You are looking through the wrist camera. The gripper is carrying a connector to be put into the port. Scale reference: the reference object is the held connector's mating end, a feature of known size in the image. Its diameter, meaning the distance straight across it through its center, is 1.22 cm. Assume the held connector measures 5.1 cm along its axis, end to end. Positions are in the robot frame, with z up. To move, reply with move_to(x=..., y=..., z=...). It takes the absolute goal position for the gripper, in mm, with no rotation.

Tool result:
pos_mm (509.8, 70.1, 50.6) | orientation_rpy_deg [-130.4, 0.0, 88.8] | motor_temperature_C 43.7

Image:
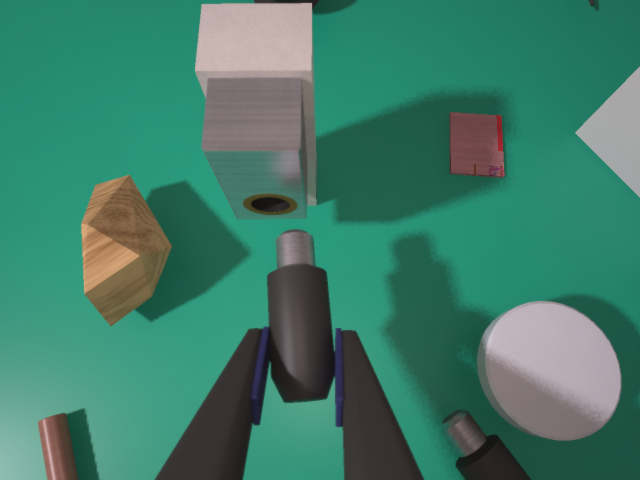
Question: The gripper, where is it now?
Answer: (509.8, 70.1, 50.6)
